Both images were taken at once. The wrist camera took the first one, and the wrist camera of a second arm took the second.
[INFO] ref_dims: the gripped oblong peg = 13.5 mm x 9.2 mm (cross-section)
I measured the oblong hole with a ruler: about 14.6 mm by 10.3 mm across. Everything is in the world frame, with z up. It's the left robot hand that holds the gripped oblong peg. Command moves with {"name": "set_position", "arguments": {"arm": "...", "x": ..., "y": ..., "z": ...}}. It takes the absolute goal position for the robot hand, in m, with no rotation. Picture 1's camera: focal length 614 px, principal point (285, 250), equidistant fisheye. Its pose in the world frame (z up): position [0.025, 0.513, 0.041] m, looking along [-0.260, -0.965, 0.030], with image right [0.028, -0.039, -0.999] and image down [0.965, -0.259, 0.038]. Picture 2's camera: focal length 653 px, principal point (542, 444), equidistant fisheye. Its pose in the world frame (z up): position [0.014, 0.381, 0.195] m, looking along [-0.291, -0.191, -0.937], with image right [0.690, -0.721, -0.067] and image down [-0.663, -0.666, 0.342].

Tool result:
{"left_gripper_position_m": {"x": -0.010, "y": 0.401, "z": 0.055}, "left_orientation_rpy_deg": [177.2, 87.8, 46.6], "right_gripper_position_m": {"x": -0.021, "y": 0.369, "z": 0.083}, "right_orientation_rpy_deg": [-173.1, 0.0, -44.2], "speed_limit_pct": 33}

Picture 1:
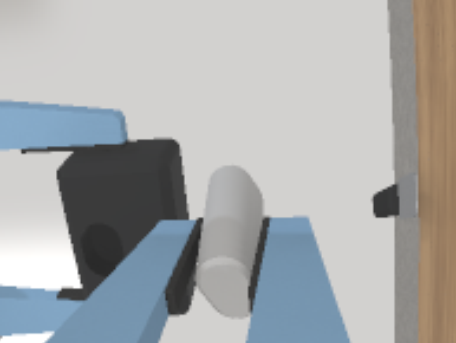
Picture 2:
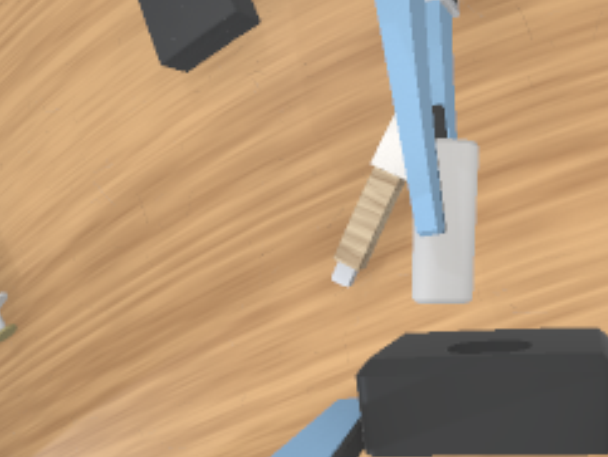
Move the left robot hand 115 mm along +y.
{"name": "set_position", "arguments": {"arm": "left", "x": -0.010, "y": 0.516, "z": 0.055}}
